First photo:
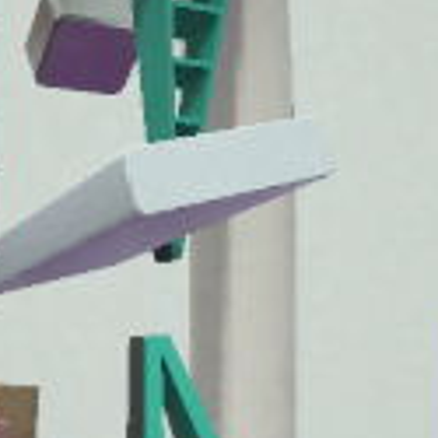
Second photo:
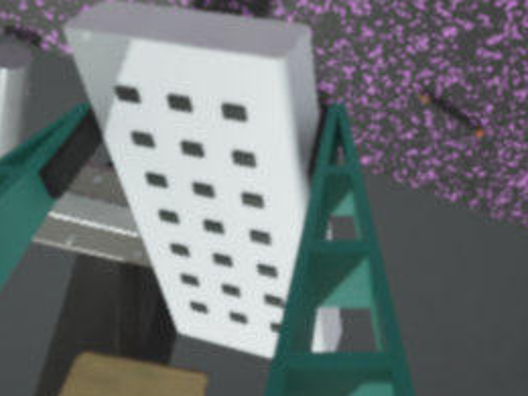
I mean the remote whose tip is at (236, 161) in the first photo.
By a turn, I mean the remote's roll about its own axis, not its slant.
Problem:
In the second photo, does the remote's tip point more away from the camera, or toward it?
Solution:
away
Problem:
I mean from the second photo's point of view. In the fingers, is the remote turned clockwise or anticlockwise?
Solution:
clockwise
